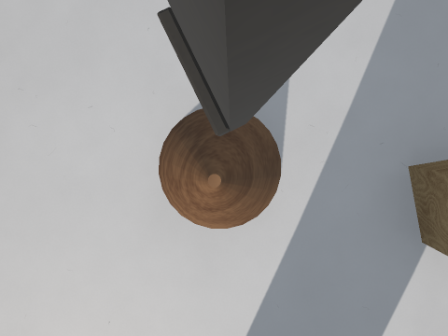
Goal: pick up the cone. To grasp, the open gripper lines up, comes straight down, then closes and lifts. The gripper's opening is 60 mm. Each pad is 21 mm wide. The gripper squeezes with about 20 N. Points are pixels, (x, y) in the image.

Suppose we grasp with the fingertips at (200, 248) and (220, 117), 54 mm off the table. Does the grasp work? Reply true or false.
true
